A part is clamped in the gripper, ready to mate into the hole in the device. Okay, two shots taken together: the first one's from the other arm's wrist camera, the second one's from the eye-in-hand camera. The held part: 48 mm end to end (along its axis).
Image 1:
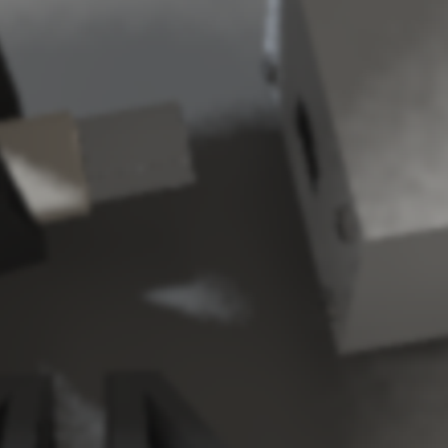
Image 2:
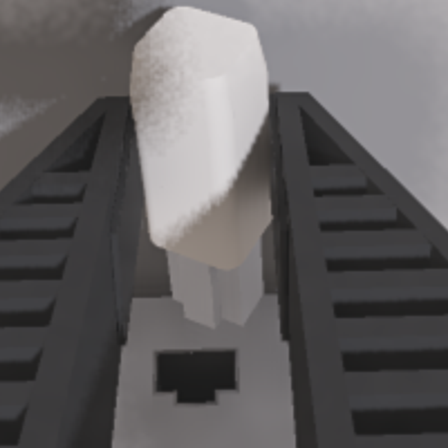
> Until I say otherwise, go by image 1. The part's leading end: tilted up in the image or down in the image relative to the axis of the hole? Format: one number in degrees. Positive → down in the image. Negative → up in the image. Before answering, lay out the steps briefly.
Leading end at (184, 142)
20 mm back along its center line: (44, 168)
If it were straight, that would be at (44, 165)
The difference has a component of 3.3 px down in the image
At about 7.19 px/mm, that's 3.3 / 7.19 = 0.5 mm
Its back end leans asin(0.5 / 20) = 1° that way, so its leading end points up in the image
Final answer: -1
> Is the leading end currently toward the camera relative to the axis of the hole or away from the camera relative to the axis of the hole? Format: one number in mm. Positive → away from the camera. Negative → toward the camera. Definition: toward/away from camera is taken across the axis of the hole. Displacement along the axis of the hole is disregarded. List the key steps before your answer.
Image 1: leading end at (184, 142), hole at (307, 144)
Image 2: leading end at (218, 297), hole at (196, 371)
Let g be the gap along the axis, d the offset away from image 1's camera, and s the offset downward in image 1
s ≈ -3.1 mm
In image 1 it looks 17.0 mm out along the axis: 0.98 g + 0.18 d = 17.0
In image 2 it looks 4.0 mm across the axis (right is positive): 0.57 d - 0.82 s = 4.0
Solving: g = 16.9 mm, d = 2.6 mm
Final answer: 2.6
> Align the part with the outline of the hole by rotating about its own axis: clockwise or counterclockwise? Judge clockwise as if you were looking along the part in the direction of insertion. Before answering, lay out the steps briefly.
Across its leading end, its midline runs from (176, 101) to (191, 183)
Matched to the hole, that would run from (175, 108) to (193, 177)
So it's rolled about 29° clockwise
Final answer: counterclockwise
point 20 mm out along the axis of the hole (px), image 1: (166, 167)
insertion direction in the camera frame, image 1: [0.98, -0.17, 0.05]
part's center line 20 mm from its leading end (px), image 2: (209, 202)
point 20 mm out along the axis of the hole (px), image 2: (190, 287)
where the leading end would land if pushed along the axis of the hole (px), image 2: (221, 367)
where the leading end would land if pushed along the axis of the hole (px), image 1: (300, 123)
